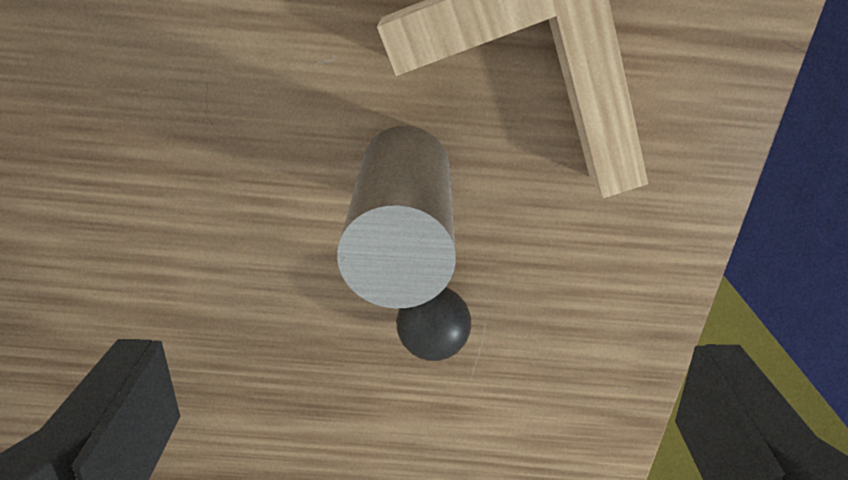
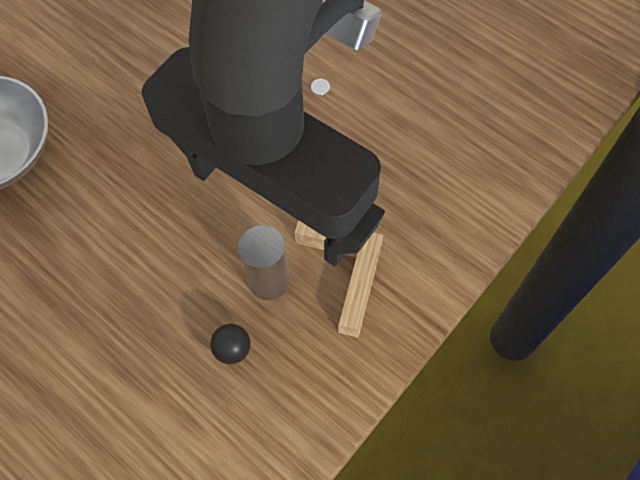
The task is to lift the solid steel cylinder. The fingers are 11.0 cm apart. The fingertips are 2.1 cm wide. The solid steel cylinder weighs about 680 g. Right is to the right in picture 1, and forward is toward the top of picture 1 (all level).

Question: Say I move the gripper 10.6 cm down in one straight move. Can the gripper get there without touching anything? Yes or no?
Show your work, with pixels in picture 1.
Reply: Path of the gripper's tip: (427, 381) to (428, 187)
Height above the table: 14.6 cm to 4.0 cm
Nothing is in the way.
Answer: Yes

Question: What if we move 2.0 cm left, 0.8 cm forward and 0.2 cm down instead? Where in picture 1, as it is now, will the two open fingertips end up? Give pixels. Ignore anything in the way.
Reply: (72, 343) and (591, 348)
